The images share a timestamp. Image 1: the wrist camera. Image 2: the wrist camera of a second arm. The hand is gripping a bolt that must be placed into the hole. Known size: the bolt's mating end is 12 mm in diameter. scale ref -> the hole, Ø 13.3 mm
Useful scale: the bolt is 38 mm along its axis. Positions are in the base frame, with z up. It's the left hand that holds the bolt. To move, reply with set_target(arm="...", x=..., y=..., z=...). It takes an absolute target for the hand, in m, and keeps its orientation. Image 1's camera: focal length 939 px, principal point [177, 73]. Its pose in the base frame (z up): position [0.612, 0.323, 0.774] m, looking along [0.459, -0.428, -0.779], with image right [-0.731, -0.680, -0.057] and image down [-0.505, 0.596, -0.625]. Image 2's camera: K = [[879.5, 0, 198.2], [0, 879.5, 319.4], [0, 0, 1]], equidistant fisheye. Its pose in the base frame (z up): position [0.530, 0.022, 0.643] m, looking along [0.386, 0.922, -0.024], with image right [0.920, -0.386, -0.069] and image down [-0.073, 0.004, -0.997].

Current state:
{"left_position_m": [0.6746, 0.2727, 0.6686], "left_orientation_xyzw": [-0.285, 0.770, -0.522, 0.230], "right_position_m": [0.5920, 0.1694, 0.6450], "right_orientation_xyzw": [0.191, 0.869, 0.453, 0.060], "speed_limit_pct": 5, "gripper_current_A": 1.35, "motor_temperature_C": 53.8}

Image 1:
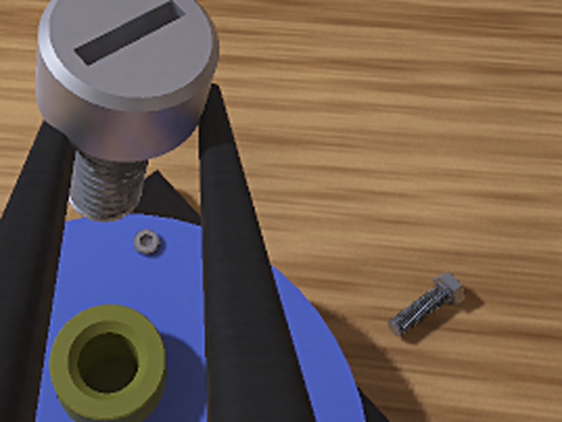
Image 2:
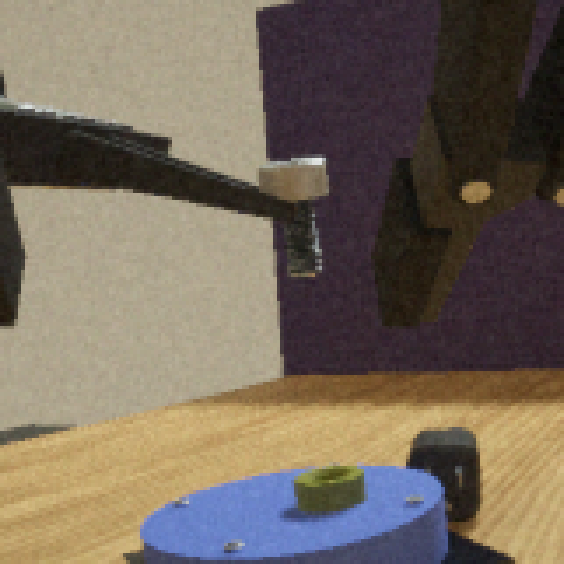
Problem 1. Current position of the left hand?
[0.6746, 0.2727, 0.6686]

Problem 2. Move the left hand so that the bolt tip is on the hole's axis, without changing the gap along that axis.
set_target(arm="left", x=0.6747, y=0.2776, z=0.6686)
